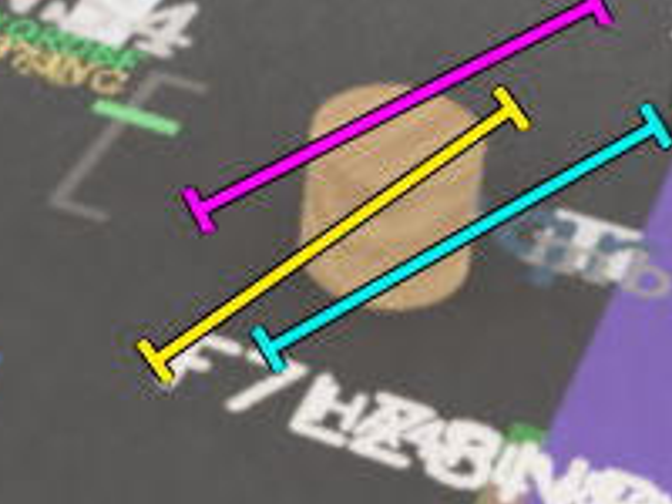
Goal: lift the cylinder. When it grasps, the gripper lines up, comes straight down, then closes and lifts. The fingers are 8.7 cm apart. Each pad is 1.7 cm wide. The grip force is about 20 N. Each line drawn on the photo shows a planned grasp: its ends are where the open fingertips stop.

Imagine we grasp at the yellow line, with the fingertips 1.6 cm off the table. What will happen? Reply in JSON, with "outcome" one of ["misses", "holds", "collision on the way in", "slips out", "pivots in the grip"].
{"outcome": "holds"}
